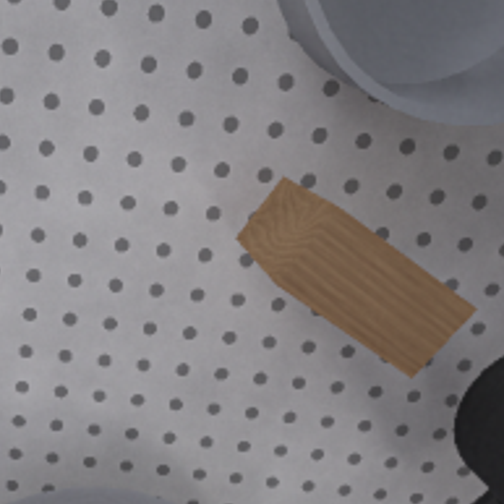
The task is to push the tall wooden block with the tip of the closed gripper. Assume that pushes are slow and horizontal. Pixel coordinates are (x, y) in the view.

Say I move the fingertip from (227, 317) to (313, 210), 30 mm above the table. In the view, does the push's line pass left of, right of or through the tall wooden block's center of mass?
Left of it

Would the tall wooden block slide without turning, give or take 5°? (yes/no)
no
